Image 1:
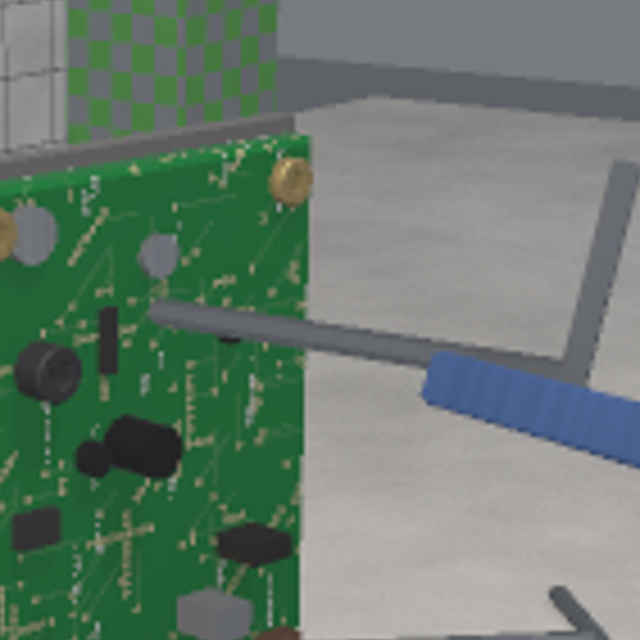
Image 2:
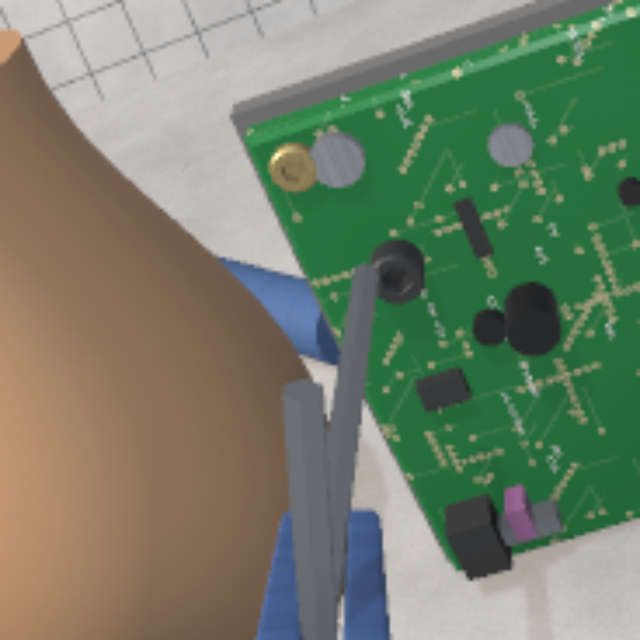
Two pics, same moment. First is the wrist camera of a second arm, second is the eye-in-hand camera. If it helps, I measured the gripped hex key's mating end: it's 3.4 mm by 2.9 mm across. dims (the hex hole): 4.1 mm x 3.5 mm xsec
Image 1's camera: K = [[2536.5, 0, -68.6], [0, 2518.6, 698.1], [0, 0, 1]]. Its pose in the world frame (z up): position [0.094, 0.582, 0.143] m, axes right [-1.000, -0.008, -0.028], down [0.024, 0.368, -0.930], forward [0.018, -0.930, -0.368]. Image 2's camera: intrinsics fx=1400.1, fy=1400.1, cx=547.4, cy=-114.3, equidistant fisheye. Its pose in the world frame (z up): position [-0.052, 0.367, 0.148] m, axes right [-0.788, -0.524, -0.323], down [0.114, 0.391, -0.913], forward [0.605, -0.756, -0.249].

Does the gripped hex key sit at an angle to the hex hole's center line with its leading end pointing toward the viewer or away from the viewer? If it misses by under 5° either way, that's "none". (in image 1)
none
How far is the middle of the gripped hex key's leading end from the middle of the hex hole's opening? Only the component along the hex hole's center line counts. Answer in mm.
17.2 mm
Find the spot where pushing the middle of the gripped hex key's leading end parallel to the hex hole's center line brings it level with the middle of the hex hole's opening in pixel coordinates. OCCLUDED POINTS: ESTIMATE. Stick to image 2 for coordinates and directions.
(372, 210)
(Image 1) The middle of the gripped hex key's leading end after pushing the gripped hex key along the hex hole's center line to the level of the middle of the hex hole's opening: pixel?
(66, 289)
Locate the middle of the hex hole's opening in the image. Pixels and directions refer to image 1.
(61, 376)
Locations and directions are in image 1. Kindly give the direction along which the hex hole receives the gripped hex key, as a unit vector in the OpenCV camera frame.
[-0.61, -0.28, 0.74]
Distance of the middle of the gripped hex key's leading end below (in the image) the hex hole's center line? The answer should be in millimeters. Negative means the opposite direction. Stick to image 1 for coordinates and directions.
-10.9
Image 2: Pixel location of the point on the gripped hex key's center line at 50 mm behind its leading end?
(332, 516)
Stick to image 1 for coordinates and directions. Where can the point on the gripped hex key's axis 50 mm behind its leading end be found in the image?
(466, 360)
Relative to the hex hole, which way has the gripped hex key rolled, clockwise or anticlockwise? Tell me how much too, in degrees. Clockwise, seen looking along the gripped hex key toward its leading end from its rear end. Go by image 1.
Can't tell exactly from this view: probably between 54° clockwise and 15° clockwise. I'd look again from closer, or from another side.
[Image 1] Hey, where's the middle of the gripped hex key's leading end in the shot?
(156, 311)
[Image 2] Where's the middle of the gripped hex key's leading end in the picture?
(366, 274)
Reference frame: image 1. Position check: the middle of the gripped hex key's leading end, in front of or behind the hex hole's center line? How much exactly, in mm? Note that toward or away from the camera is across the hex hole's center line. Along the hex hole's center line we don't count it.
In front, 3.0 mm
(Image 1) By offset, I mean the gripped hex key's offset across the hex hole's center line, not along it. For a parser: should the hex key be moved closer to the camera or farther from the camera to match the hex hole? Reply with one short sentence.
It should be moved farther from the camera.
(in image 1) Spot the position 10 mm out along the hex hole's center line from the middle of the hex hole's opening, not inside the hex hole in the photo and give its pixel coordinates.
(112, 390)
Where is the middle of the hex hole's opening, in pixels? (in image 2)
(396, 281)
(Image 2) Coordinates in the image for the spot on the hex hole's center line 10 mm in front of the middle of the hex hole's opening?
(394, 319)
